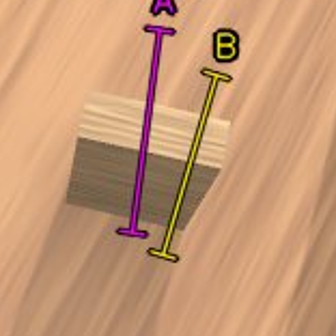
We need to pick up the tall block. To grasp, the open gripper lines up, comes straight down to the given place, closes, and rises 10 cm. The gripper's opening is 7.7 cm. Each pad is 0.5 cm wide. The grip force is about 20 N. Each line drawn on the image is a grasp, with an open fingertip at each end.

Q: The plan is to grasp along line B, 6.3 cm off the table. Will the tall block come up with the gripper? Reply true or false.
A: true
